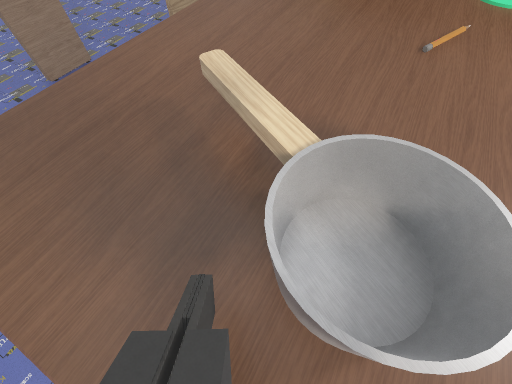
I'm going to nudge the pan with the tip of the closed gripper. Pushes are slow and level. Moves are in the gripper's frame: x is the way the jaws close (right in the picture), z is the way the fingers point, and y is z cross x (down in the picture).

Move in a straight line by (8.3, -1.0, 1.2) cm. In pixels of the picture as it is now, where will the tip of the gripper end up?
(367, 257)

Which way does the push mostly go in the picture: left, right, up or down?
right

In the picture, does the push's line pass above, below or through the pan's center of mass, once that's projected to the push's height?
Below it

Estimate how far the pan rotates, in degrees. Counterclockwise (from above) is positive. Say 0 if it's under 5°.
19

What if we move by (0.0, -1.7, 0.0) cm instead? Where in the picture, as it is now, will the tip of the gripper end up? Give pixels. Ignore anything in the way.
(200, 261)

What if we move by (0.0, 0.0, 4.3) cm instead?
(216, 251)

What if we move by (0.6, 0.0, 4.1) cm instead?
(225, 252)

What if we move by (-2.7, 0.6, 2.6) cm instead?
(166, 275)

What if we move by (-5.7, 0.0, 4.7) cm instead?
(132, 251)

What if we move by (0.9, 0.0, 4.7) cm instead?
(231, 248)
